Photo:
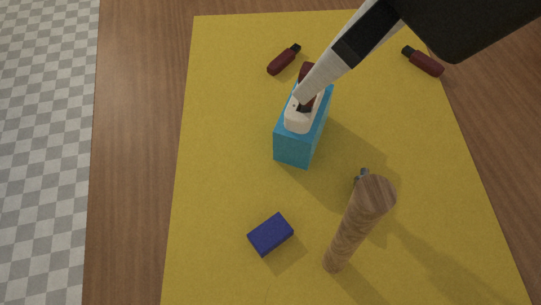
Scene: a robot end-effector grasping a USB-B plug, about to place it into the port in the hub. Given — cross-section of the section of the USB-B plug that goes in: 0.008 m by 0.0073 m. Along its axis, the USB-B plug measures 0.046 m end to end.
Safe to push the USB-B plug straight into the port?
Not yet. Swing the USB-B plug's top 3.2° to the right and 7.4° further from the camera, pivoting on its bottom. Shift the USB-B plug 3.7 mm to the left and 0.8 mm further from the camera. Then slide it straight in.
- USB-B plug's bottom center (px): (307, 108)
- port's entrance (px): (302, 108)
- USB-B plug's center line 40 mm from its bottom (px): (308, 74)
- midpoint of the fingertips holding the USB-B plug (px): (306, 90)
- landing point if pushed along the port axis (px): (307, 109)
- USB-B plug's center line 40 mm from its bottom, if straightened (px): (312, 68)
